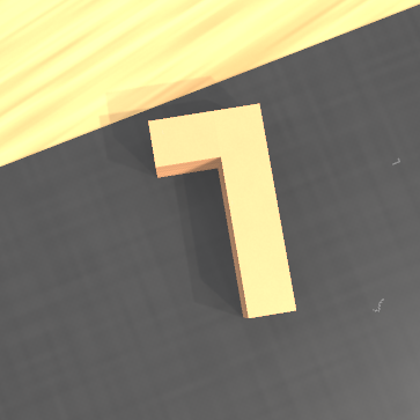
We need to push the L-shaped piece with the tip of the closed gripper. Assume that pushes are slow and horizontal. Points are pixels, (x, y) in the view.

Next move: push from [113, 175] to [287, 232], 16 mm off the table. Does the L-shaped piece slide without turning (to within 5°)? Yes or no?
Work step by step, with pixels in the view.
In the view, it goes mostly right.
The center of mass is at [235, 196].
The push's line passes below the center of mass.
Pushing right, below the center of mass, turns it counterclockwise.
Answer: No
